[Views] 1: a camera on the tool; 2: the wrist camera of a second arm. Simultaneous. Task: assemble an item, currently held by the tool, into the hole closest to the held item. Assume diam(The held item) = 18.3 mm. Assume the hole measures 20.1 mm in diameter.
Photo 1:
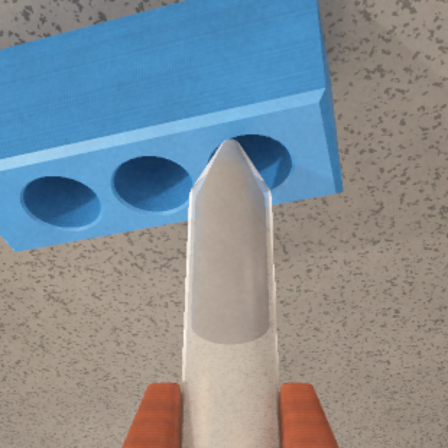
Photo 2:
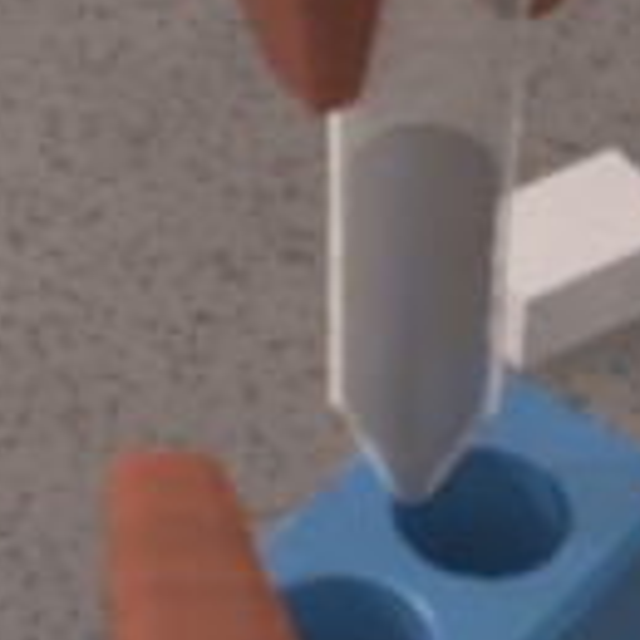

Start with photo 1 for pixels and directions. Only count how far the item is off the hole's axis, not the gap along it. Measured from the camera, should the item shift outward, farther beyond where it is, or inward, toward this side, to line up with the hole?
Outward
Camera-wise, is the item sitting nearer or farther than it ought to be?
nearer
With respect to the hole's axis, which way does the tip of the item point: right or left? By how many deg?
0 deg
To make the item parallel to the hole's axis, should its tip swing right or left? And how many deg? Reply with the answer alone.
0 deg
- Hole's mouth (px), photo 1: (251, 168)
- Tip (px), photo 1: (230, 146)
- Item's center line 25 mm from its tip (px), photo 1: (230, 229)
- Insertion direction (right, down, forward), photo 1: [0.00, -0.87, 0.49]
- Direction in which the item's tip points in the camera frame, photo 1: [0.00, -0.87, 0.49]
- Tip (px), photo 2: (410, 488)
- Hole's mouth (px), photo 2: (483, 508)
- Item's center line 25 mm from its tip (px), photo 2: (416, 338)
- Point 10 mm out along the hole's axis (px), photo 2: (487, 450)
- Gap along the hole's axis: 0.0 cm
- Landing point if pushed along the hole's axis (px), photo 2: (410, 489)
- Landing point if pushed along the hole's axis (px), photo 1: (230, 146)
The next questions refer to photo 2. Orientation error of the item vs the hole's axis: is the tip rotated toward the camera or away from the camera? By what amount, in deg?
0 deg
